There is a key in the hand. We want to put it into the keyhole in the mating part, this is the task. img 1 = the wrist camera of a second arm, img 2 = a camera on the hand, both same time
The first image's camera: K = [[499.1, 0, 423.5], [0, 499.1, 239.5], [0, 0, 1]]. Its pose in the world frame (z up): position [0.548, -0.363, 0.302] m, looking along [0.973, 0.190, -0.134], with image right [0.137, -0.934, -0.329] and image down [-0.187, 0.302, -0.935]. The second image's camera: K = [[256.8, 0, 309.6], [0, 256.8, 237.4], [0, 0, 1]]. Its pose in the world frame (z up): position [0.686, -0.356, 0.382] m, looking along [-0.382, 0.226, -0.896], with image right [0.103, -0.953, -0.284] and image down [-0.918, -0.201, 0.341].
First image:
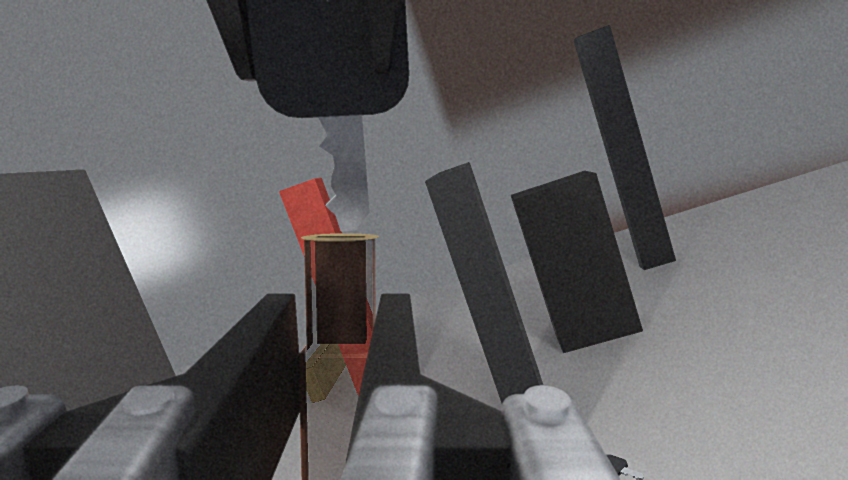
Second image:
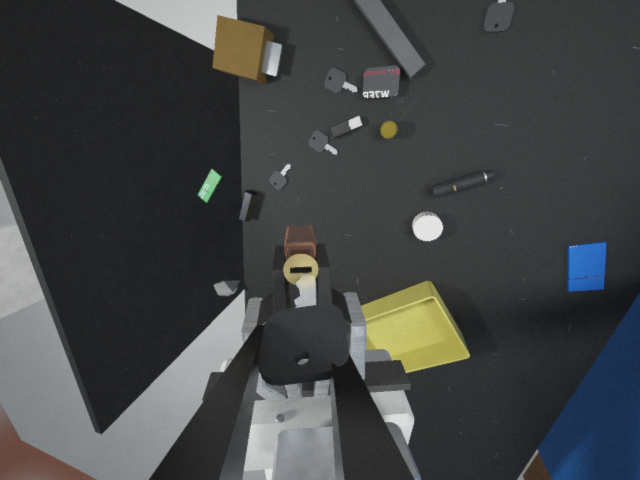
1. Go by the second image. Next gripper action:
Swing the key's back end 2.9° right and 7.7° towards the camera, pivoting on its tip. Turn it 8.6° clockwise, as seen from its back end. Move the key 1.7 mm left and 2.3 mm towards the camera. Then push it straight in.
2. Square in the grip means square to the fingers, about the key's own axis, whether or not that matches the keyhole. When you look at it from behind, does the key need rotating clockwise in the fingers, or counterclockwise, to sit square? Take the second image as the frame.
clockwise
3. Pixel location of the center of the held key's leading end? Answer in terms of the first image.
x=347, y=229
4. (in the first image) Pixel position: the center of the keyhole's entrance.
x=340, y=237
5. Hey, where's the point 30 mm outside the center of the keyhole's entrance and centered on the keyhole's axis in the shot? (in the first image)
x=337, y=66
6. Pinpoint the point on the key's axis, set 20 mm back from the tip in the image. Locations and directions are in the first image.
x=337, y=113
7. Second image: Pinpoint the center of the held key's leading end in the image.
x=305, y=276
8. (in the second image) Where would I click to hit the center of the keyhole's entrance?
x=300, y=269
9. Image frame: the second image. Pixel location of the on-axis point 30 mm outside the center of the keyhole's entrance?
x=302, y=313
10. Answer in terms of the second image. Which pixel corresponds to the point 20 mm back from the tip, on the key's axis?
x=304, y=311
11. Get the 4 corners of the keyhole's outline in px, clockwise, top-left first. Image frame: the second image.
x=289, y=267, x=311, y=266, x=311, y=272, x=290, y=273
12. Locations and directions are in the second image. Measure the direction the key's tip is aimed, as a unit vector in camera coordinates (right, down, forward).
[0.00, -0.43, 0.90]
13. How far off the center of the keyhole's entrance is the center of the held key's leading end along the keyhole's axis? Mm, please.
1.5 mm
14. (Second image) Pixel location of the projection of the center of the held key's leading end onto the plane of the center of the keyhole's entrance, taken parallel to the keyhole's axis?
x=305, y=274
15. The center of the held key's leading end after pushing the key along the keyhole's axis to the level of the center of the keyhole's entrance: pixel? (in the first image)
x=348, y=238
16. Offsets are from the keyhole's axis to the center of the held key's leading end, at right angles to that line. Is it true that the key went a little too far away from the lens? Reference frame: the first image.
No
